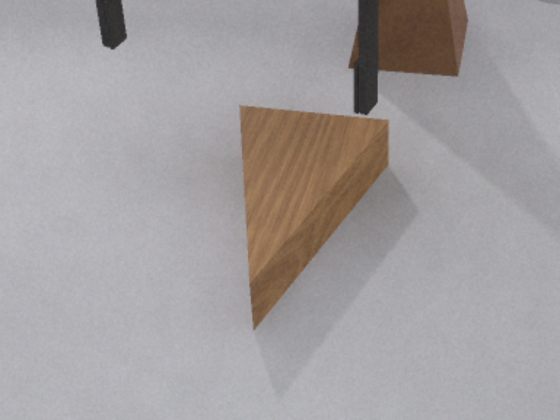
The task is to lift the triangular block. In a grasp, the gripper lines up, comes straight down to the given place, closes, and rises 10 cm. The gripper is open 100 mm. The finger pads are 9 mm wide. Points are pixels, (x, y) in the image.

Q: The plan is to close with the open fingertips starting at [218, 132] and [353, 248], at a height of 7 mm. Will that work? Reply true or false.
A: true
